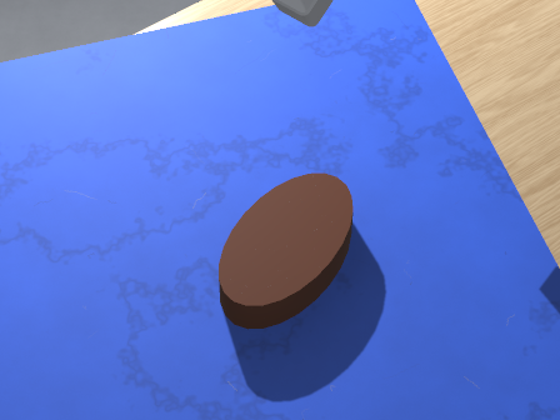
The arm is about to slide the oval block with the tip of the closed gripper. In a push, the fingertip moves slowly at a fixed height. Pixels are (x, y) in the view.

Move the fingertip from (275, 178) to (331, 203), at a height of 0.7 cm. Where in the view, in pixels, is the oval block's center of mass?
(287, 248)

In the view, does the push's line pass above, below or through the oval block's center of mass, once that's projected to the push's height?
Above it

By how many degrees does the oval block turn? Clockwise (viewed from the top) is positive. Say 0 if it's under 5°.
25
